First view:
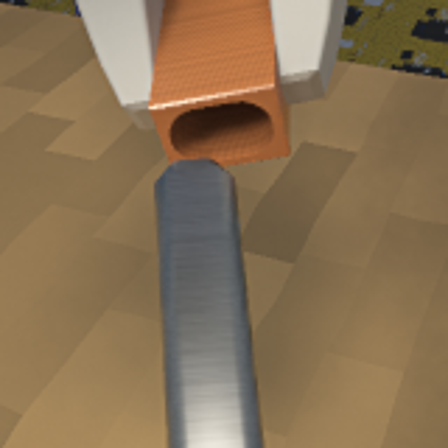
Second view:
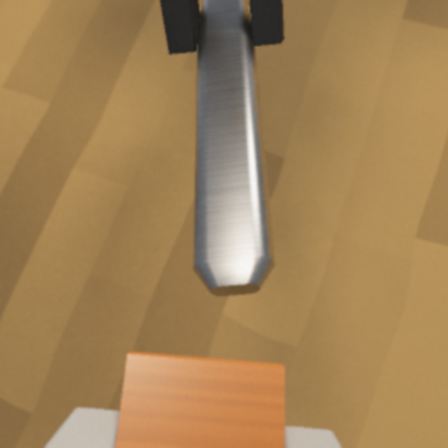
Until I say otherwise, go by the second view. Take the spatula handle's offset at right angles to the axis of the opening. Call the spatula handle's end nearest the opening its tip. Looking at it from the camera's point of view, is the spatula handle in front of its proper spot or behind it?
front
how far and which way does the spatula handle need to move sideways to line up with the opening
4 mm left
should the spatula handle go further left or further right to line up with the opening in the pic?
further left
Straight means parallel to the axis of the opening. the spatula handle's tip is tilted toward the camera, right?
yes
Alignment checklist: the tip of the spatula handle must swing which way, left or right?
left
